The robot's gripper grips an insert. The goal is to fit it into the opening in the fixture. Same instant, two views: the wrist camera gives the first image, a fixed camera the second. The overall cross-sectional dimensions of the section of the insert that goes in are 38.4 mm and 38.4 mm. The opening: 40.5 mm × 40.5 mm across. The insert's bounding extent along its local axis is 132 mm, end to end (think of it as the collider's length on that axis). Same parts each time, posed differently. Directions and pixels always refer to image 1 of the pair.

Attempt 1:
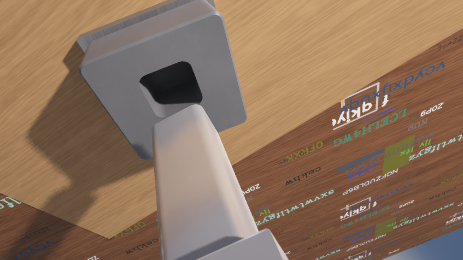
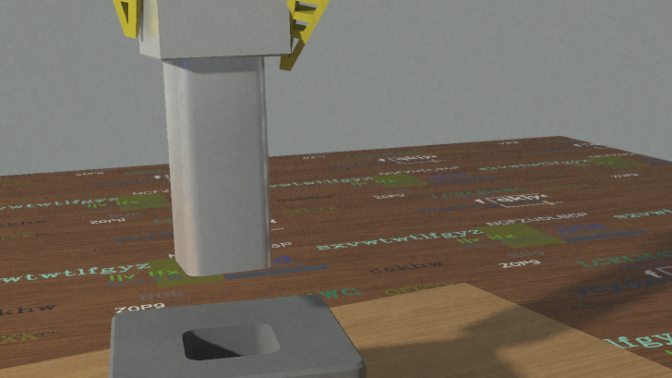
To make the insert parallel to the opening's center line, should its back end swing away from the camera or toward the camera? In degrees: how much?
0°
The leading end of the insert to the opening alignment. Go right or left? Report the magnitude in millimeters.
Left, 3 mm
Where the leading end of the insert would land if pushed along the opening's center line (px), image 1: (180, 108)

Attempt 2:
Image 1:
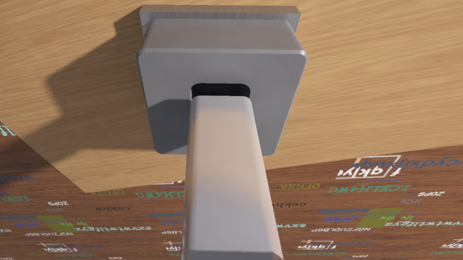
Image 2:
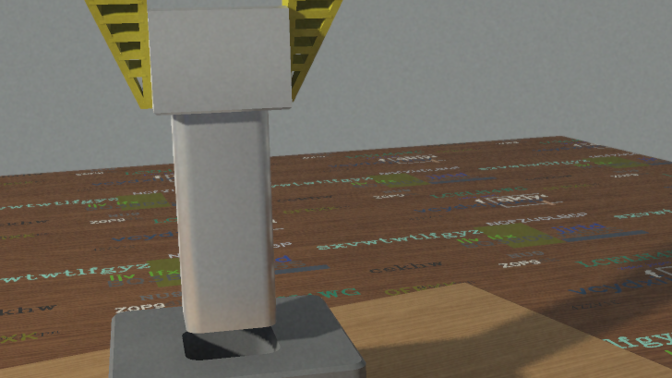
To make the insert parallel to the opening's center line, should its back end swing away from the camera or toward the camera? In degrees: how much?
0°
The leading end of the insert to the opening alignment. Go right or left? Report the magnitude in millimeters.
0 mm
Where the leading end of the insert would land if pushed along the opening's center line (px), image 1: (218, 106)

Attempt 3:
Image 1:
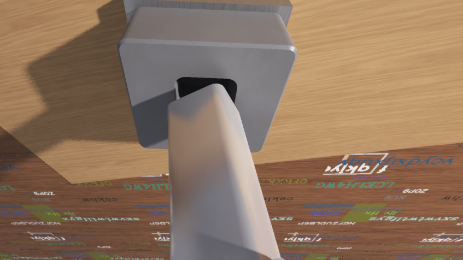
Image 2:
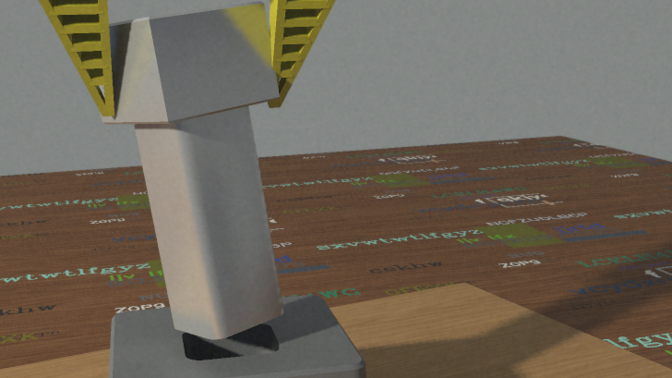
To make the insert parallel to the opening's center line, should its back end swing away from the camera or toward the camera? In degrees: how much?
Toward, 2°
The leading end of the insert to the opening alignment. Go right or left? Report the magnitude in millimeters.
0 mm
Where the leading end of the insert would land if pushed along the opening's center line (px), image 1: (204, 101)

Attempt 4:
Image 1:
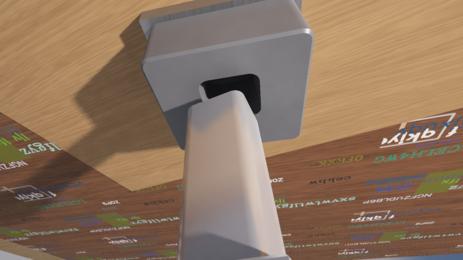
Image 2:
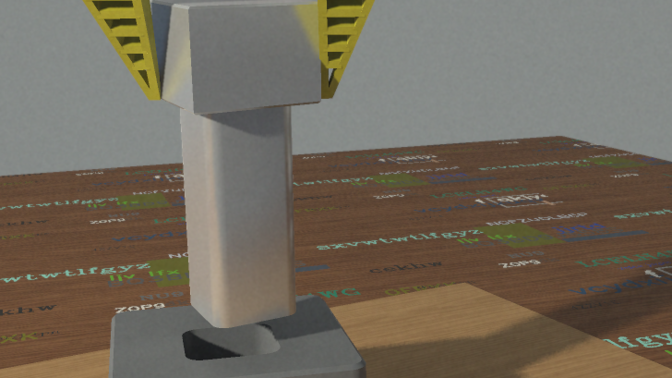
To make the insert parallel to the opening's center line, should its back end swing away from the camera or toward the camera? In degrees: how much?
Away, 4°
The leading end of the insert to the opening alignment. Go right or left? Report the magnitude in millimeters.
Right, 6 mm
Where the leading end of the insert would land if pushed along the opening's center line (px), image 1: (222, 102)
